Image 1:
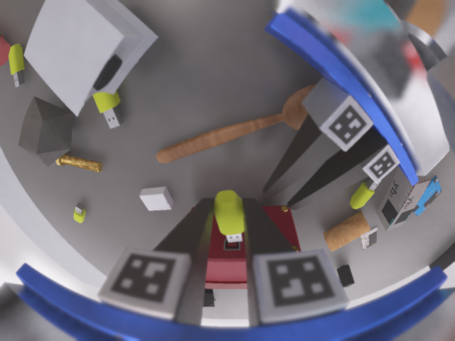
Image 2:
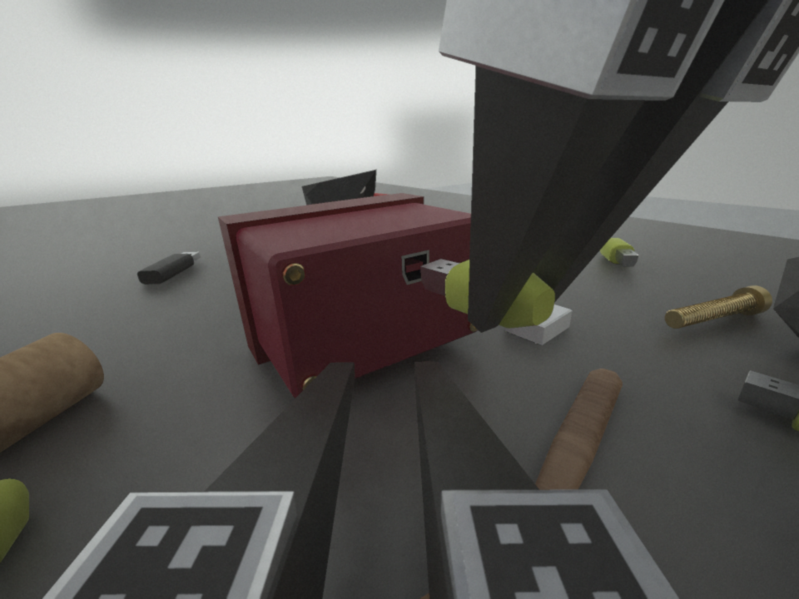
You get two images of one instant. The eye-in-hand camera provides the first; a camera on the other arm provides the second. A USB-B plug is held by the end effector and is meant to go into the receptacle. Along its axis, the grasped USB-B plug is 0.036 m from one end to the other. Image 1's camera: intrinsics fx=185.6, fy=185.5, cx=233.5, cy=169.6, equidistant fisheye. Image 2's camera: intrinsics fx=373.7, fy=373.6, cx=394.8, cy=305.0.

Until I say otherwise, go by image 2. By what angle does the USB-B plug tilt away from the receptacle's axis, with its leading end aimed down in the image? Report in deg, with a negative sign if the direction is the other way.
5

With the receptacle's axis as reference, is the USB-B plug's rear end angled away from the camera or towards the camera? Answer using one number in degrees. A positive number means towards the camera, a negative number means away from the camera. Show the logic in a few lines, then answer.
If it were straight, the USB-B plug would be seen about 41° from end-on
It's seen about 46° from end-on
Its rear end leans 46 - 41 = 5° away from the camera, so its leading end points towards the camera
Answer: -5

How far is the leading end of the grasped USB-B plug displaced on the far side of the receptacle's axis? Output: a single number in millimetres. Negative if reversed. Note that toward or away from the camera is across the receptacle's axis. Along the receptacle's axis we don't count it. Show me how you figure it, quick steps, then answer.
Image 2: leading end at [431, 274], receptacle at [415, 267]
Image 1: leading end at [235, 236], receptacle at [232, 243]
Let g be the gap along the axis, d the offset away from image 2's camera, and s the offset downward in image 2
s ≈ 0.1 mm
In image 2 it looks 4.8 mm out along the axis: 0.63 g + 0.78 d = 4.8
In image 1 it looks 1.9 mm across the axis (right is positive): -0.84 d + 0.54 s = 1.9
Solving: g = 10.3 mm, d = -2.2 mm
Answer: -2.2
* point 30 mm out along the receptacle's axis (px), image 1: [230, 214]
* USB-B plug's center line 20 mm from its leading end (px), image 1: [230, 217]
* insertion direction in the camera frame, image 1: [0.01, 0.79, 0.61]
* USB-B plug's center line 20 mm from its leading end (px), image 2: [486, 290]
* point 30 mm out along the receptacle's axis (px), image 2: [484, 297]
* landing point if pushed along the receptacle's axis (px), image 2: [410, 265]
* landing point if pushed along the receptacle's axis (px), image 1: [235, 245]

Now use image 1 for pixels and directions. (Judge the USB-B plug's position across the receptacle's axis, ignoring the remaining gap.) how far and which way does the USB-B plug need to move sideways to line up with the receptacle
1.9 mm left

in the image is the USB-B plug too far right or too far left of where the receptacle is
too far right

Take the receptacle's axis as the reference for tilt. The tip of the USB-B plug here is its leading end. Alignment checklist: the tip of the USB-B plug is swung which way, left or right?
right

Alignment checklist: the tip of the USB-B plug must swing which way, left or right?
left
